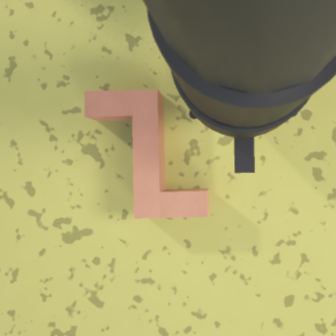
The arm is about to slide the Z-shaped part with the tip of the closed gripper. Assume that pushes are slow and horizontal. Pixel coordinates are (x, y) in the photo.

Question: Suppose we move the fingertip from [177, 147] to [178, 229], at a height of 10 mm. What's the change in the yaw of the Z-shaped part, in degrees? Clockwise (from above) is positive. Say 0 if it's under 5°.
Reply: 15
